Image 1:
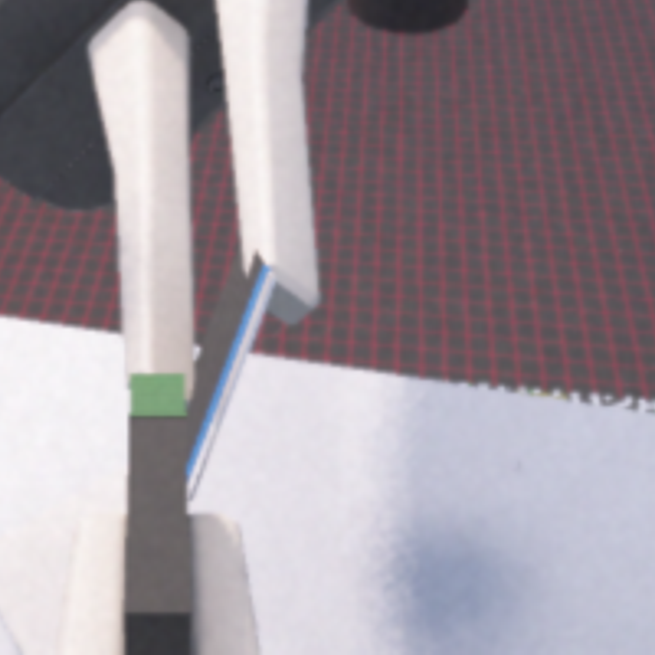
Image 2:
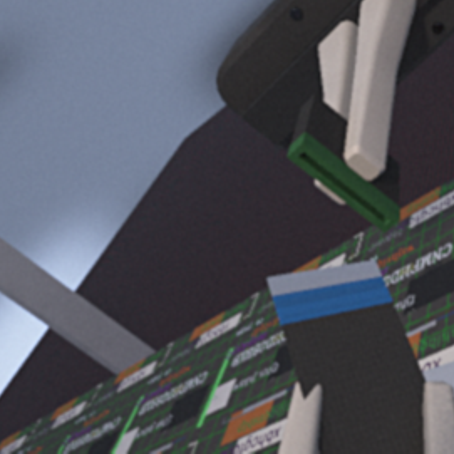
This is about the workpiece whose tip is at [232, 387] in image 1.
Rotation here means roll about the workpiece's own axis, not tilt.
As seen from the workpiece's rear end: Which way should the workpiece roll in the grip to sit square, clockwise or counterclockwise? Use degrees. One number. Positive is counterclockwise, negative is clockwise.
25
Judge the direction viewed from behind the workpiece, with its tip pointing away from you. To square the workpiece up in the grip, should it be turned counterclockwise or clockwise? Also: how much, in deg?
Counterclockwise, 25°
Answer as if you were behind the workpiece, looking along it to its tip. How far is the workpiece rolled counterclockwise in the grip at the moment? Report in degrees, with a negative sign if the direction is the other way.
-25
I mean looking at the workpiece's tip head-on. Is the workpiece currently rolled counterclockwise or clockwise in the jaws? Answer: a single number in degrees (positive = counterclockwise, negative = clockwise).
25
